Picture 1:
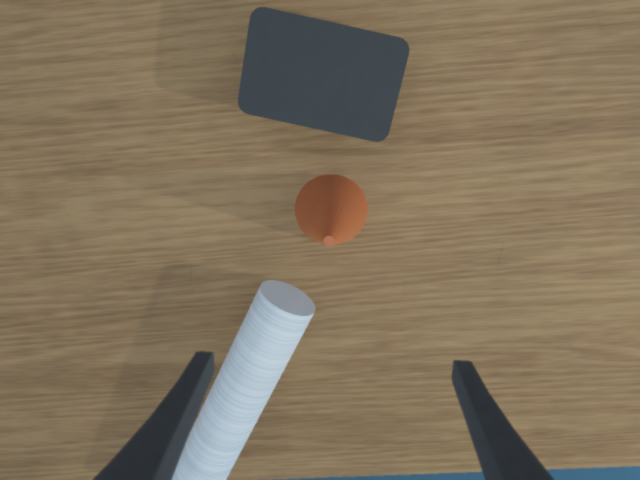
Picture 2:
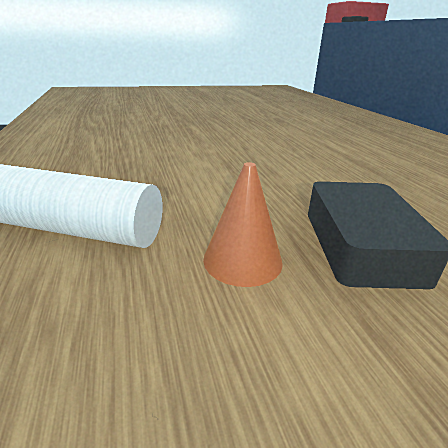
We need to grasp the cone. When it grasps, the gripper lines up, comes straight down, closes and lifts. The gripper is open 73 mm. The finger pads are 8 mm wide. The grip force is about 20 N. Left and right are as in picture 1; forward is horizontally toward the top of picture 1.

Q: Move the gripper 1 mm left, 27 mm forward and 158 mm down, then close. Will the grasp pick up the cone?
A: No.

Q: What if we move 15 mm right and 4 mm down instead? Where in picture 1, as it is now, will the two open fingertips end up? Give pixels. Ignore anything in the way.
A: (265, 353) and (499, 361)

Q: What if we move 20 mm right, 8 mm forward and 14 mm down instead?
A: (283, 315) and (508, 323)

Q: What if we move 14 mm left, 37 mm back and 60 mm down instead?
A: (220, 355) and (384, 361)

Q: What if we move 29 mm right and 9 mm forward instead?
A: (307, 336) and (554, 344)
